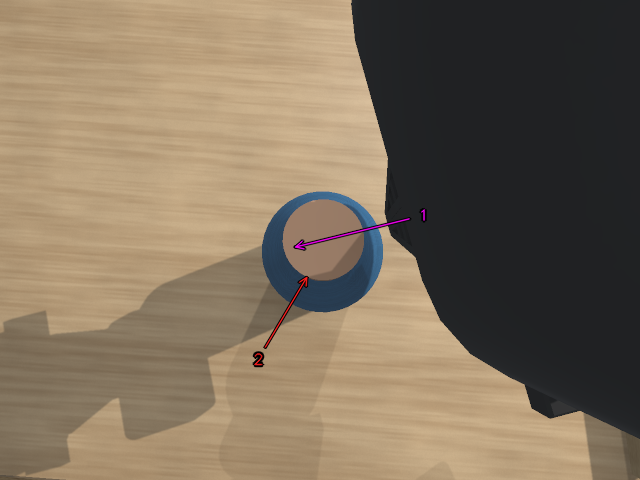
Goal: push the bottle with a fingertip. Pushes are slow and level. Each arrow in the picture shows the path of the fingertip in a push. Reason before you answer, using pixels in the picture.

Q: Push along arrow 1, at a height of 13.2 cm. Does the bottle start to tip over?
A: Center of mass: (322, 257)
Path: (409, 218) to (295, 246)
The push is 13.2 cm up, and the edge of the base is 2.7 cm past the center of mass.
Tipping takes table friction over about 0.2, and most tables have more.
Answer: Yes
